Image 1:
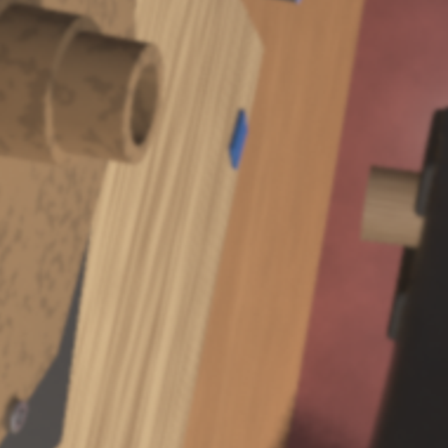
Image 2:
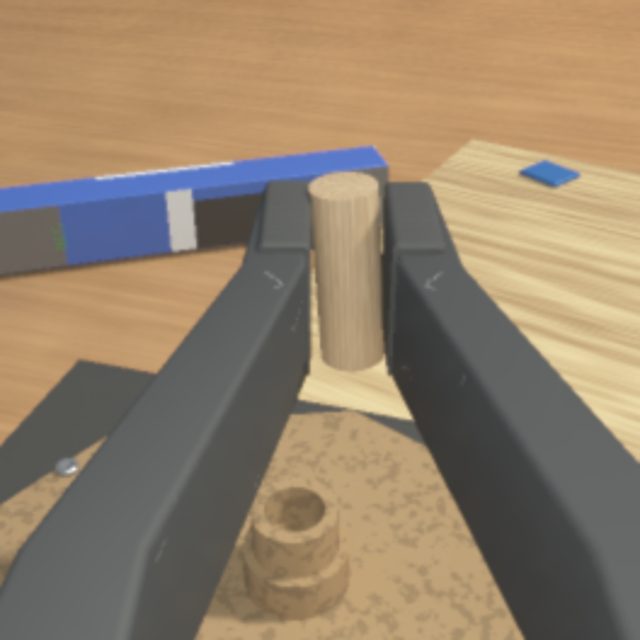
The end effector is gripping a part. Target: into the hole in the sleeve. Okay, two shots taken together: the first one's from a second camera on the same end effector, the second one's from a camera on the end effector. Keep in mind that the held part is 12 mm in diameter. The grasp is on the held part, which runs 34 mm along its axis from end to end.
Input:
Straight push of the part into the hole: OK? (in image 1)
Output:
Not yet. Swing the part's tail end 3° down in the image, pivoting on its leading end. Shift the part 8.5 mm up in the image and 10.1 mm toward the camera. Then guide it straight in.
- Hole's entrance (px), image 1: (144, 104)
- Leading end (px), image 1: (366, 202)
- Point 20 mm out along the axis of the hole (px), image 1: (284, 130)
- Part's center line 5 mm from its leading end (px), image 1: (397, 206)
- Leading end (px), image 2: (353, 353)
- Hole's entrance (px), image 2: (294, 509)
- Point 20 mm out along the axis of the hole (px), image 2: (291, 429)
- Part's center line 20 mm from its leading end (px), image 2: (347, 259)
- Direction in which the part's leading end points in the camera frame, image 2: [0.06, 0.90, 0.42]
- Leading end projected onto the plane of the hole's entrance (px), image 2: (353, 488)
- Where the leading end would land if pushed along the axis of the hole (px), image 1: (153, 164)

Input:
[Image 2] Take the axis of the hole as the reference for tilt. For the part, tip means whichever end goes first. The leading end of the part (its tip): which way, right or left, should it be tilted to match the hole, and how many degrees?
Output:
Left, 2°

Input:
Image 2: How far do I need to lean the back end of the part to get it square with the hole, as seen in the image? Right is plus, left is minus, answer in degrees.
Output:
2°
